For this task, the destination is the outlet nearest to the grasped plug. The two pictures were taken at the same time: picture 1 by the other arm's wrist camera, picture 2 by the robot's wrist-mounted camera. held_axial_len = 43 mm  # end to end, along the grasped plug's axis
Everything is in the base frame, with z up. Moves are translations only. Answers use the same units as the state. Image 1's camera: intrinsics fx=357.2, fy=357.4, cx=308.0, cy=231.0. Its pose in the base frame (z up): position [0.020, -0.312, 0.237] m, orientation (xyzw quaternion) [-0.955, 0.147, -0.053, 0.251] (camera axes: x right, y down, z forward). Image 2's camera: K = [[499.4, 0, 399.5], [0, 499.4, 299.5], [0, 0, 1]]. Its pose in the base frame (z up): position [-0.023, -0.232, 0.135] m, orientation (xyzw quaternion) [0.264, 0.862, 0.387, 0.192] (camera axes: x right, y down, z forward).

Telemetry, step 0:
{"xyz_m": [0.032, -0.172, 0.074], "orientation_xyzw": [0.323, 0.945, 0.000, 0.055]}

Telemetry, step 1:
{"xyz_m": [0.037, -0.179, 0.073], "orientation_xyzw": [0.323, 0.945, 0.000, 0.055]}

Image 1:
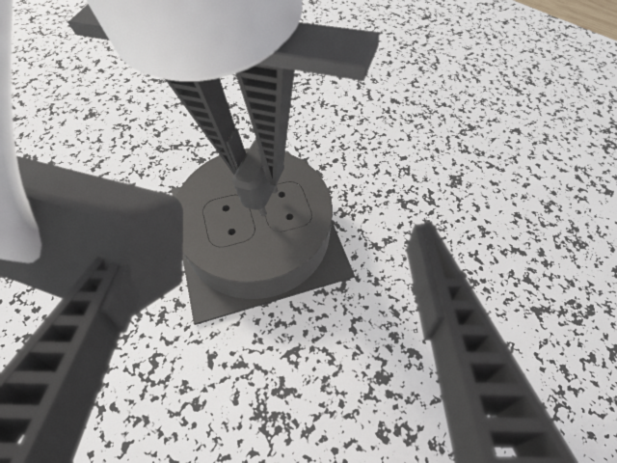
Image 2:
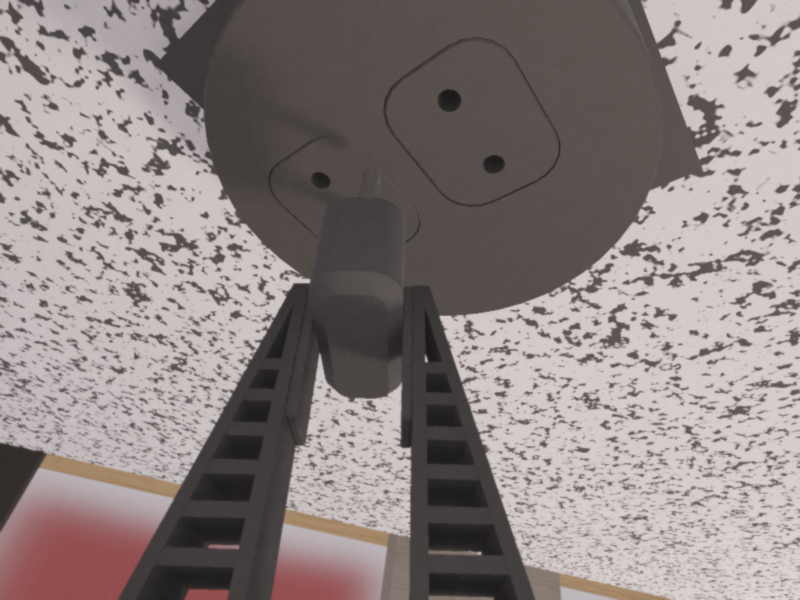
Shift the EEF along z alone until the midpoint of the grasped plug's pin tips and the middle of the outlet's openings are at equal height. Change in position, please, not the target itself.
[0.000, 0.000, -0.008]
